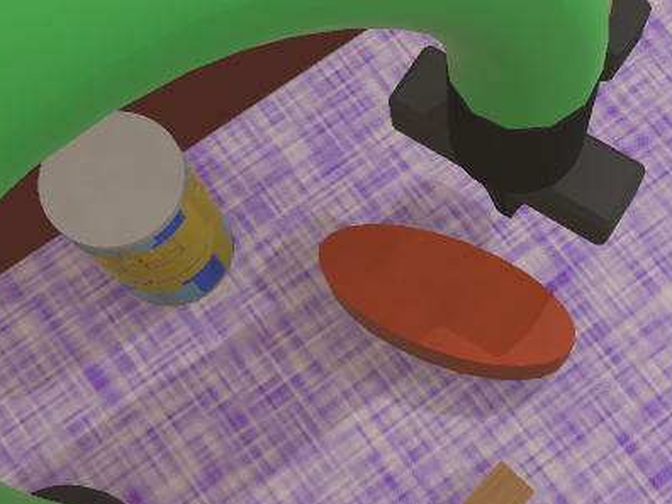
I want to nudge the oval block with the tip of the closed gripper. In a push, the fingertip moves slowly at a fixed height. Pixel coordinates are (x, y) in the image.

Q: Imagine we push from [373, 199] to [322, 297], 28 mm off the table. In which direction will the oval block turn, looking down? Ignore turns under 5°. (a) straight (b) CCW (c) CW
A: b

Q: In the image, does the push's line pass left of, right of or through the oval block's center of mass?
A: Left of it

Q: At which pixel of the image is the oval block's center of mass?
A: [446, 303]

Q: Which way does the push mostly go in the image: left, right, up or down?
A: down
